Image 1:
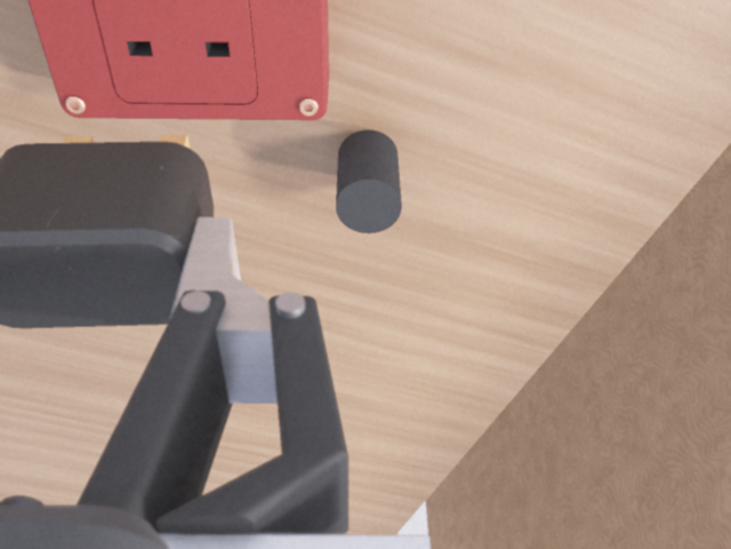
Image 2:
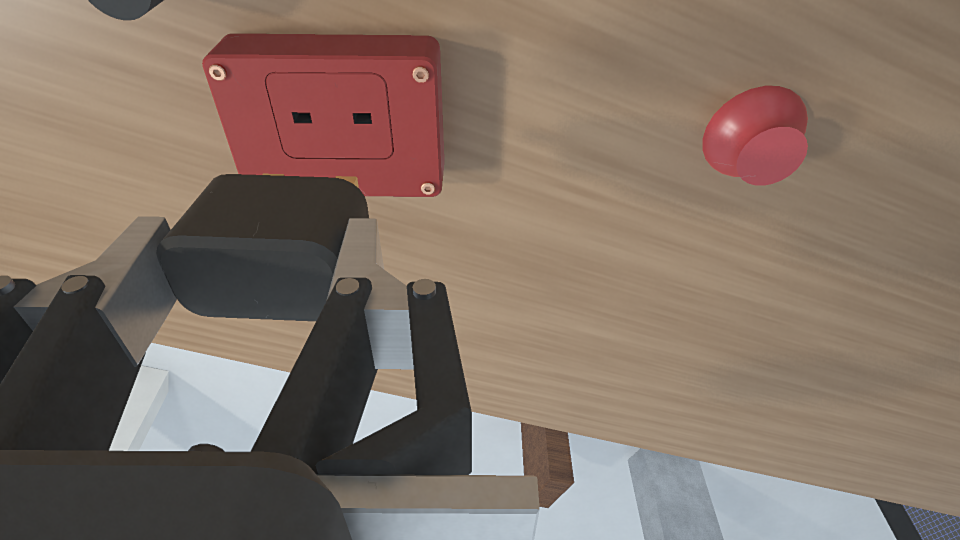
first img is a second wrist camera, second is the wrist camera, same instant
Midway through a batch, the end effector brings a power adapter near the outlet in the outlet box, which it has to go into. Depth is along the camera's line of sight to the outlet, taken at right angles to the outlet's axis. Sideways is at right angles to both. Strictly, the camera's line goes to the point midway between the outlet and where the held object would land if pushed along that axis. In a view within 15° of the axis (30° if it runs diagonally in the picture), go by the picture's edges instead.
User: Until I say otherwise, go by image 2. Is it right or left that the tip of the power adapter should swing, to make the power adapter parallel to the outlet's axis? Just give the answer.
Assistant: left
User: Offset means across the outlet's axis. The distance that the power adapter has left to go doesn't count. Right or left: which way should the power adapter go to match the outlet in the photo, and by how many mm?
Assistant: Left, 1.6 mm
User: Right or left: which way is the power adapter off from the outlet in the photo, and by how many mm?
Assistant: Right, 1.6 mm
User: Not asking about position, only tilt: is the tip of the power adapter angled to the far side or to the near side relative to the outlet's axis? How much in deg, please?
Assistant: far side, 1.1 deg
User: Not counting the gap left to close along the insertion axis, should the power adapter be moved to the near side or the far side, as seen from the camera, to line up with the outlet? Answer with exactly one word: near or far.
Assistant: far
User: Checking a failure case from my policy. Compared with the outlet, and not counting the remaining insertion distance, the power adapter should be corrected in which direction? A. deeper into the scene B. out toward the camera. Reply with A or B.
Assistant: A
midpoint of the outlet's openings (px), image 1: (178, 49)
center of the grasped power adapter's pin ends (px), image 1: (128, 141)
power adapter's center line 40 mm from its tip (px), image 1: (88, 257)
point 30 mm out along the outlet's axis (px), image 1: (155, 99)
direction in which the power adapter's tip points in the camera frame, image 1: [-0.05, -0.71, 0.71]
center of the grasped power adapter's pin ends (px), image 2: (311, 180)
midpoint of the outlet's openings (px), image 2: (332, 118)
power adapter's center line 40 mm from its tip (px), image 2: (265, 263)
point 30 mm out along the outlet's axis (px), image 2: (313, 161)
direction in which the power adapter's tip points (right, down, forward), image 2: [0.05, -0.63, 0.77]
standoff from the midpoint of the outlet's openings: 45.4 mm
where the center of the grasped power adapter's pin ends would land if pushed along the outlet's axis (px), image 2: (340, 110)
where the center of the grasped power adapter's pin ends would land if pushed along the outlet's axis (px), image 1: (168, 58)
